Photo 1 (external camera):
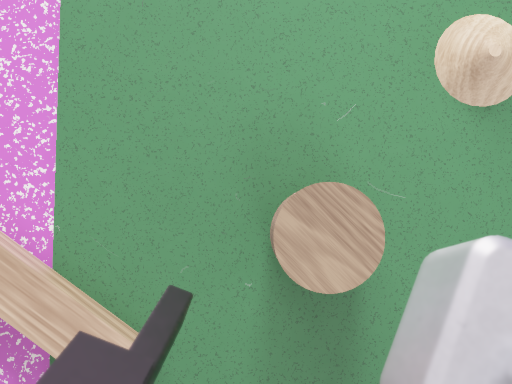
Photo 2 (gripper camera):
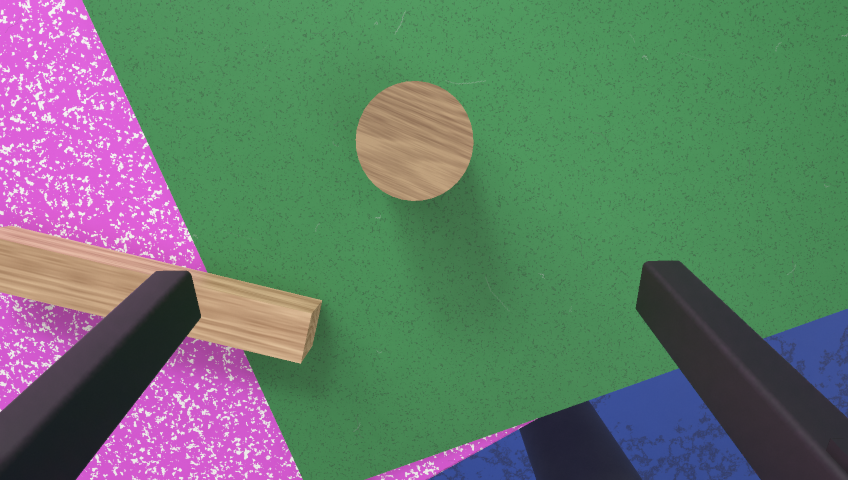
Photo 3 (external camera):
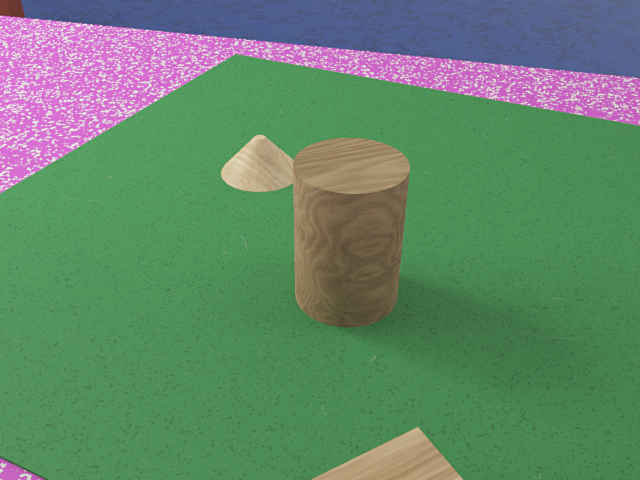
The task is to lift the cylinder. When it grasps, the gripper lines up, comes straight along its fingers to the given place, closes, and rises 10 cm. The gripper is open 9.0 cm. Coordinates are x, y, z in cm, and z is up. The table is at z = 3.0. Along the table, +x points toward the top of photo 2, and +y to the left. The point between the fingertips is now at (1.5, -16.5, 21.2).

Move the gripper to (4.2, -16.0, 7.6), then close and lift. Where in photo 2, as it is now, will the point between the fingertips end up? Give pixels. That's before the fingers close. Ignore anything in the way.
(414, 162)

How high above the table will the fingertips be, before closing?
4.6 cm

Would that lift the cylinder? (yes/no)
yes

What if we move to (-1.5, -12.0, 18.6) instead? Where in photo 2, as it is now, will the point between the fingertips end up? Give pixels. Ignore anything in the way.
(250, 373)

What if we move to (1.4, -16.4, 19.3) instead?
(414, 275)

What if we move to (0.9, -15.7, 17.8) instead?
(391, 281)

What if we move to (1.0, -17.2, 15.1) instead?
(442, 257)

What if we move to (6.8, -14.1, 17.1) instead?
(333, 63)
